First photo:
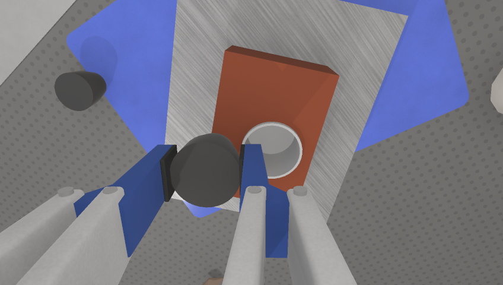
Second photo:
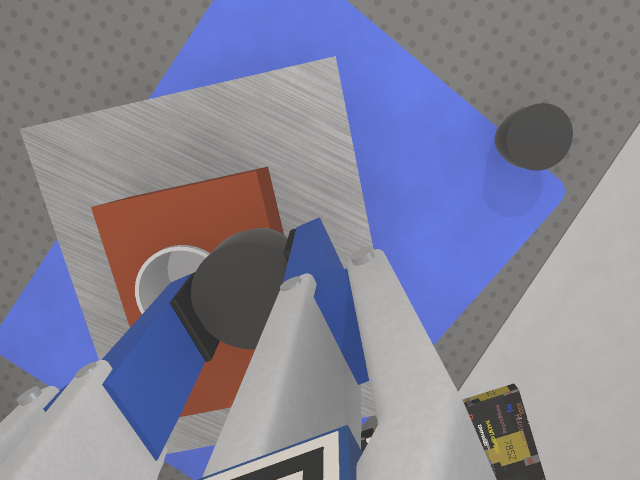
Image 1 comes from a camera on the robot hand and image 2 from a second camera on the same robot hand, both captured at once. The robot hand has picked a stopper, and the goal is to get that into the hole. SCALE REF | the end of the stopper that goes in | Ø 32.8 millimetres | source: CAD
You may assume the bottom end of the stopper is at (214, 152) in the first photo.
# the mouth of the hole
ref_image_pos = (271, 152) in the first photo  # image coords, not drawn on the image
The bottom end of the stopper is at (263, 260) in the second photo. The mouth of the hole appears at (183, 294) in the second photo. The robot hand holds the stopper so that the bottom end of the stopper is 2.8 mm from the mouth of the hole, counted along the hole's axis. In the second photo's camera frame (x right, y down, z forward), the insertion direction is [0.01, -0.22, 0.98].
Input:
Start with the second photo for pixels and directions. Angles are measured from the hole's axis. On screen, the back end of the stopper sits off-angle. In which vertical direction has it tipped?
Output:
Down
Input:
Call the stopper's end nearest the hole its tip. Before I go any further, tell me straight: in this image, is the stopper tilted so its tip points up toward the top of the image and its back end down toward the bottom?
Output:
Yes
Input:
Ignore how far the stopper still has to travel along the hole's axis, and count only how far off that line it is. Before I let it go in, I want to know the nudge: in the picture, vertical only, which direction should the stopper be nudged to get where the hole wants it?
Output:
Down
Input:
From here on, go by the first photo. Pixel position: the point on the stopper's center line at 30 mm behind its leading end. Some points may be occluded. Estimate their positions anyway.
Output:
(206, 174)
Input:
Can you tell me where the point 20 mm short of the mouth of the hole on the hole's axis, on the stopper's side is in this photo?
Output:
(271, 168)
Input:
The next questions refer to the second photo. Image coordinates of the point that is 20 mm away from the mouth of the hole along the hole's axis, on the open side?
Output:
(165, 313)
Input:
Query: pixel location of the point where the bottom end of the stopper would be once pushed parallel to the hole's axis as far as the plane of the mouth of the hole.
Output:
(264, 258)
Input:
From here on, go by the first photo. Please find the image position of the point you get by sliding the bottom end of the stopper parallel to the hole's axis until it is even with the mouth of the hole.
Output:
(215, 150)
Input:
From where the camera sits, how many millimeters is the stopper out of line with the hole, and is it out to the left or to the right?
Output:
33 mm, to the left
